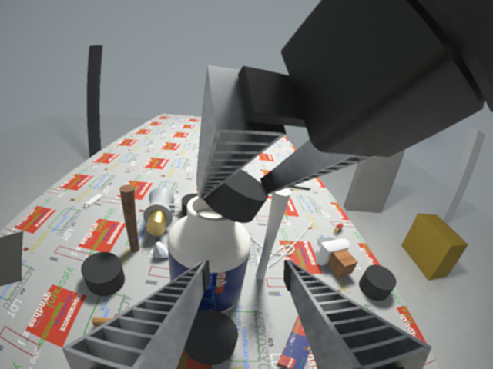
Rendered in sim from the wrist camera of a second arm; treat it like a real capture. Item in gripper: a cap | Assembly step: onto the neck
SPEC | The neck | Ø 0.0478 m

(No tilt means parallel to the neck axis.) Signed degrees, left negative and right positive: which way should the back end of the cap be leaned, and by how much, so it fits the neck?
-21.9°
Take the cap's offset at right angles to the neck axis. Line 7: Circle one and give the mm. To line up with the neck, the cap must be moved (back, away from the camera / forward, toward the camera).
Back, away from the camera, 10.8 mm
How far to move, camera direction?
10.8 mm away from the camera.
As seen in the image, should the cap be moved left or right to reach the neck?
Left
